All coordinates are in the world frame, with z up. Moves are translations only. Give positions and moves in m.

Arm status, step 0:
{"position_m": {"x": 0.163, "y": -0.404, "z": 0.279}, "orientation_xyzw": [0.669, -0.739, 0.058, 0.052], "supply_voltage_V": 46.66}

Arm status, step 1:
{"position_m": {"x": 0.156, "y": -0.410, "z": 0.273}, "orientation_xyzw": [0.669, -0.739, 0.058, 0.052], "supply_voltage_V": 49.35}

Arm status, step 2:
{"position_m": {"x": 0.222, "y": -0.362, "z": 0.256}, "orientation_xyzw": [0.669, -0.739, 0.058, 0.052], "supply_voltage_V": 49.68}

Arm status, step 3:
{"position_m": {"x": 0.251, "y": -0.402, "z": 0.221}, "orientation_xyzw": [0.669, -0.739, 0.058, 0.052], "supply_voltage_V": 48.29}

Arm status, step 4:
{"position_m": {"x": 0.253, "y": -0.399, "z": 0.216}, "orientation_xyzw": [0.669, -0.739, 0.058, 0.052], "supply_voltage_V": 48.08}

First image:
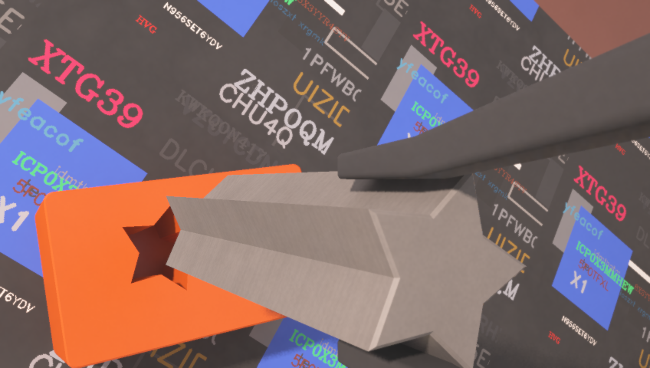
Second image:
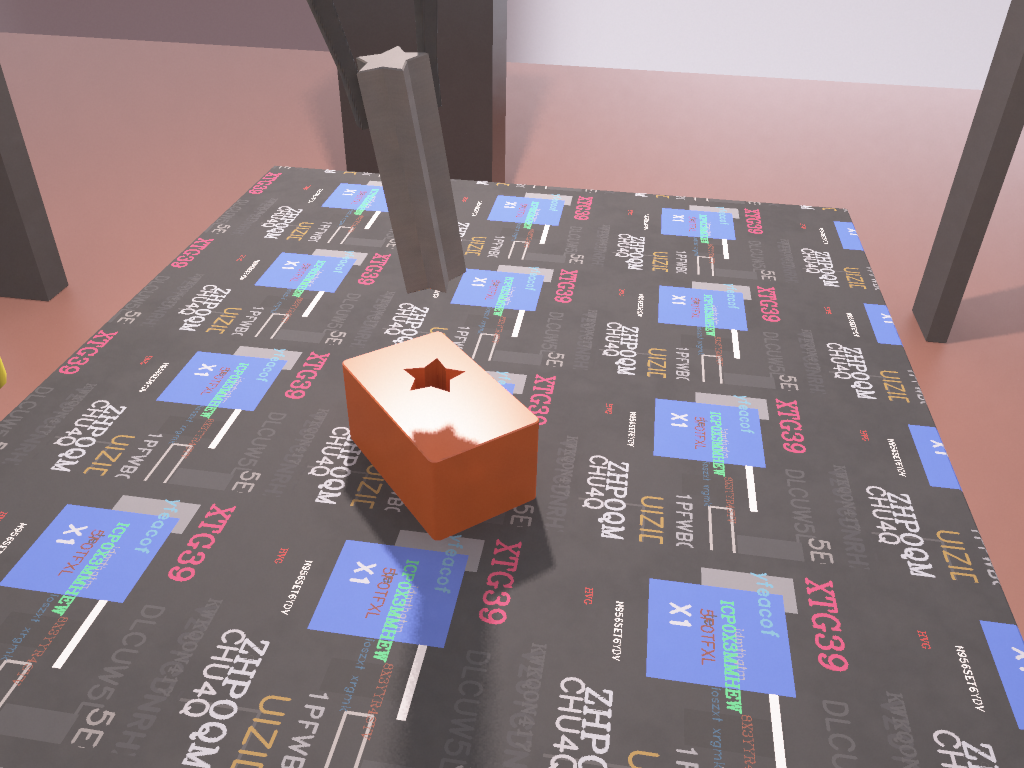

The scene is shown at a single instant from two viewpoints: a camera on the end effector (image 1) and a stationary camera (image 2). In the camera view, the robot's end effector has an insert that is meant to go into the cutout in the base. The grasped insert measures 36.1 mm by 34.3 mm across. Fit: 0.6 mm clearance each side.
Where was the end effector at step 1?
{"x": 0.156, "y": -0.410, "z": 0.273}

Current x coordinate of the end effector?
0.253
